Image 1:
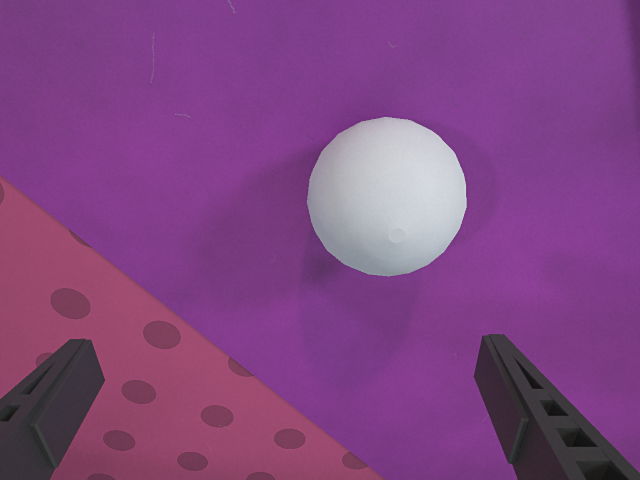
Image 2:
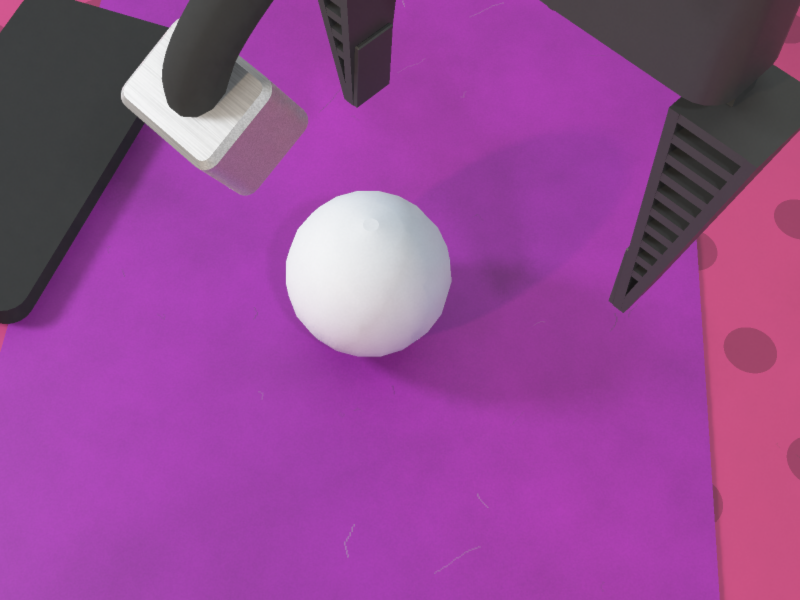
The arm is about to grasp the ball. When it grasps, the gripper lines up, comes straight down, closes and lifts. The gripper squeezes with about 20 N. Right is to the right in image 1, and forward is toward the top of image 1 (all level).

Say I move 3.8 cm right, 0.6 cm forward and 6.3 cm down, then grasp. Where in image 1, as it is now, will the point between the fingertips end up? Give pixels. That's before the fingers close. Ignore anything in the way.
(392, 231)

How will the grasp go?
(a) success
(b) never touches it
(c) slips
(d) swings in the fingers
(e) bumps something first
a
